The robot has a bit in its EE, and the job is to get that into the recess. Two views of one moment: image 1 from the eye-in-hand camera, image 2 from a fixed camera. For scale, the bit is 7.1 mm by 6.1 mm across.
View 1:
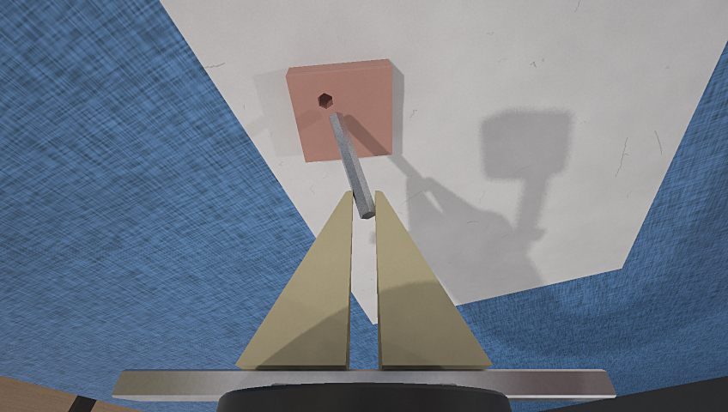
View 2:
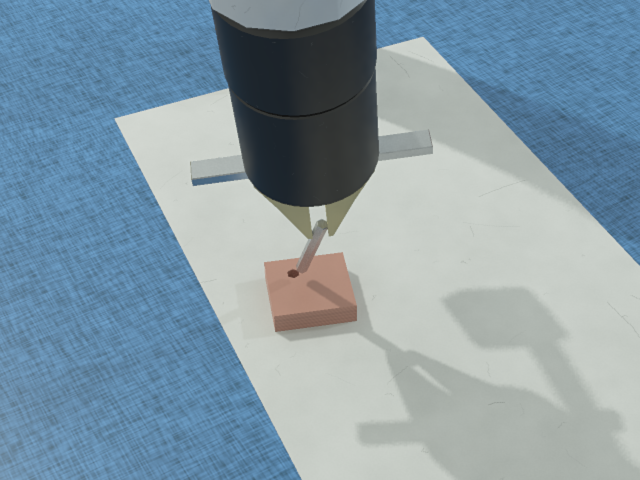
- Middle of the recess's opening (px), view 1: (325, 101)
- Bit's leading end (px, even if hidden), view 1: (335, 116)
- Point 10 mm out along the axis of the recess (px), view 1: (324, 110)
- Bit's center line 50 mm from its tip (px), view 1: (366, 209)
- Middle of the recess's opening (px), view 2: (293, 273)
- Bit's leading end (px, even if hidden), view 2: (301, 268)
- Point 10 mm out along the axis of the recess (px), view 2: (292, 260)
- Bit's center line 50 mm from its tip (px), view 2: (321, 226)
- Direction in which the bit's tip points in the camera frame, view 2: [-0.23, 0.47, 0.85]
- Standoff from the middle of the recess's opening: 7.5 mm
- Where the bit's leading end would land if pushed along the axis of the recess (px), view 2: (301, 277)
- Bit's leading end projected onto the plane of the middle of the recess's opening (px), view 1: (335, 110)
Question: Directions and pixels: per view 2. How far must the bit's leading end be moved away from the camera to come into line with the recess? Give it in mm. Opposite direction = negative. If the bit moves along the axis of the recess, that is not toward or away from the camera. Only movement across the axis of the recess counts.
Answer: 4.1
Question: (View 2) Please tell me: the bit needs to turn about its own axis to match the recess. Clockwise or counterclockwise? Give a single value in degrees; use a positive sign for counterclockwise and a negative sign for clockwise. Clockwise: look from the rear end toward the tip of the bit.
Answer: 4
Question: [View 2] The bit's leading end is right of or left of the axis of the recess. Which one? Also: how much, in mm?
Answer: Right, 4.7 mm
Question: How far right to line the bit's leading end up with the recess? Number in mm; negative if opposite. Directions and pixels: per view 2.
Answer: -4.7
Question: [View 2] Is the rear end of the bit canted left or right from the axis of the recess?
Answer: Right
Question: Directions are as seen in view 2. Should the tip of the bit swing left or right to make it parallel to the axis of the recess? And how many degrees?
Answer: Right, 13 degrees
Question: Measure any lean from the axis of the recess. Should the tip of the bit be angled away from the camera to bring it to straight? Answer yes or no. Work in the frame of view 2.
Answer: no
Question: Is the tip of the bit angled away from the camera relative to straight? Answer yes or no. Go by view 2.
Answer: yes
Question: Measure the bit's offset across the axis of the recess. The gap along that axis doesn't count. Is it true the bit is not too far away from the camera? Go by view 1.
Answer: No
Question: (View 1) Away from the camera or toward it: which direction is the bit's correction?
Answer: Toward the camera.
